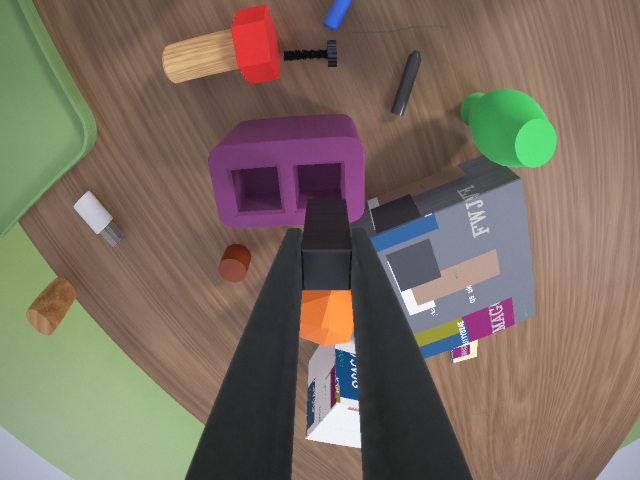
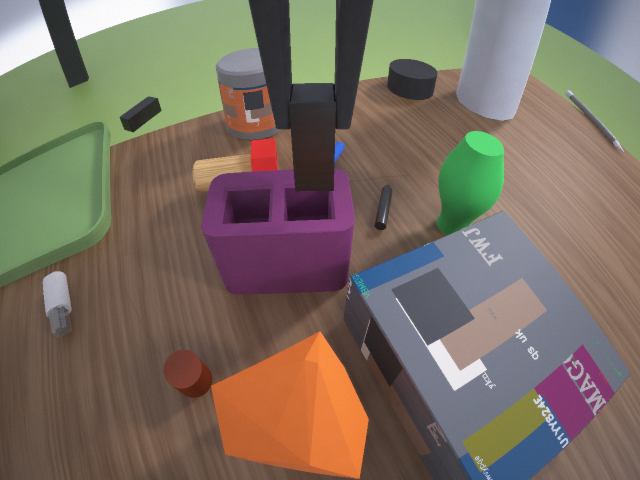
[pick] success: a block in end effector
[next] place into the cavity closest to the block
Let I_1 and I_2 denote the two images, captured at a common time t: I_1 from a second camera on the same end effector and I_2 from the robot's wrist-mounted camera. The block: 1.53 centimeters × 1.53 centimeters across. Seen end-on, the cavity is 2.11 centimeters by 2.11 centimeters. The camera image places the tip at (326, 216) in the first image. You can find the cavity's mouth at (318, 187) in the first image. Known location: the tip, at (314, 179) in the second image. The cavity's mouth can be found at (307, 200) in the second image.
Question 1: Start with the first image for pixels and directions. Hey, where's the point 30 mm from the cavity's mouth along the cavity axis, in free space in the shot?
(316, 219)
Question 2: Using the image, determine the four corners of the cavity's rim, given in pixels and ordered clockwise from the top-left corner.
(292, 166), (341, 164), (342, 207), (296, 210)
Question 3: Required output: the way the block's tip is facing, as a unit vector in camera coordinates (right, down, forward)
[0.02, -0.49, 0.87]
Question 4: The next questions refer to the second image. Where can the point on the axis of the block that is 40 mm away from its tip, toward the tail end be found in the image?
(312, 91)
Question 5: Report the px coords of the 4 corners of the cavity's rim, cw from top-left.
(284, 185), (328, 184), (332, 217), (283, 218)
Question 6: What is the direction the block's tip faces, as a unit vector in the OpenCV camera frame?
[0.01, 0.65, 0.76]
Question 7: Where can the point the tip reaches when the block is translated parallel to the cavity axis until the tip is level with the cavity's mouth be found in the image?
(315, 208)
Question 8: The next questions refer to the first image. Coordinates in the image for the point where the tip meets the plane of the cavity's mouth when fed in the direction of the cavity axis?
(326, 198)
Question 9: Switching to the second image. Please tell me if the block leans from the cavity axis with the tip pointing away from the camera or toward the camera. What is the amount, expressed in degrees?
toward, 2.2 degrees
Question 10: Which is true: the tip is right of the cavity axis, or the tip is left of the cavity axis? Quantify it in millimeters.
right, 3.5 mm
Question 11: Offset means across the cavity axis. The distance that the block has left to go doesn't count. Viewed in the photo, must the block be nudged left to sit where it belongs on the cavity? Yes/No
Yes
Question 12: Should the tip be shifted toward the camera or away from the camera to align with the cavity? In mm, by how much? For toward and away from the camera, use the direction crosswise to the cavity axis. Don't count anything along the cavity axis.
away, 5.2 mm
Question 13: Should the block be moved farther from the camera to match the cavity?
Yes
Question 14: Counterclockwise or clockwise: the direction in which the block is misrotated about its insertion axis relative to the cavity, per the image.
clockwise
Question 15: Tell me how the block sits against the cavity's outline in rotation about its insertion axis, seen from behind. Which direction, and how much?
Clockwise, 3.0 degrees
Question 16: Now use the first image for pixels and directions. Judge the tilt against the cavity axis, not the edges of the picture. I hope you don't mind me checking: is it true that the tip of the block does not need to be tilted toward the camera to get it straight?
No
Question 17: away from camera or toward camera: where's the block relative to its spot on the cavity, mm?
away from camera, 5.0 mm
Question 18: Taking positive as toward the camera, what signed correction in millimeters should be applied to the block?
+5.0 mm
